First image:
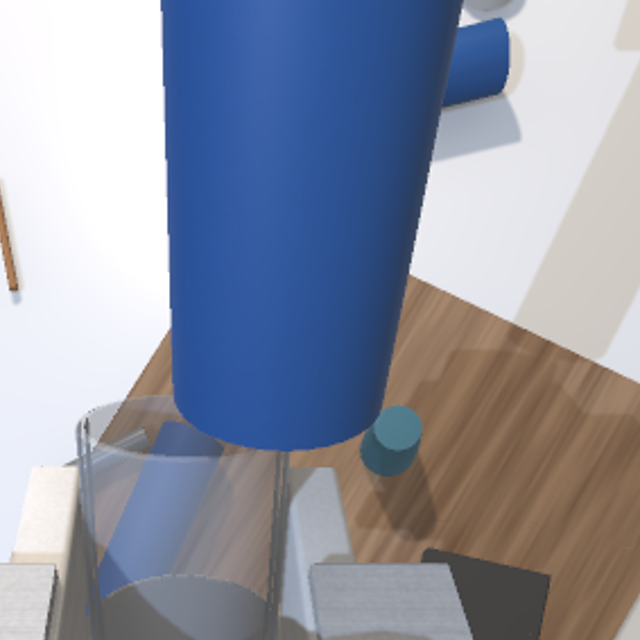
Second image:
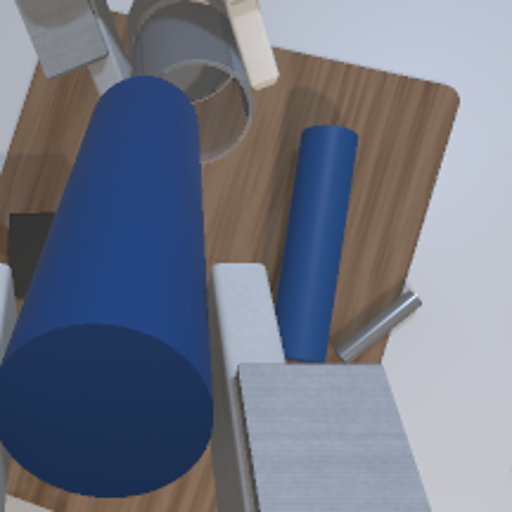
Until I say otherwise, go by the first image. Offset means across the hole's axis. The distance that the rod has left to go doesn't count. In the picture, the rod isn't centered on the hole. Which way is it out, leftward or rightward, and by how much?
Rightward, 13.1 mm

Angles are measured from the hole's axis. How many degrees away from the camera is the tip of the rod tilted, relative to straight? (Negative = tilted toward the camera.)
14.9°

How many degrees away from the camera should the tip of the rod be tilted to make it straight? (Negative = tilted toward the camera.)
-14.9°

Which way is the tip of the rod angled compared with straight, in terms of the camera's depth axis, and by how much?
Away from the camera, 14.9°

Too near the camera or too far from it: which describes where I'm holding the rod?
Too near the camera.

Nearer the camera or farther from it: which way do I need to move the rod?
Farther from it.

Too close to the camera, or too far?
Too close.
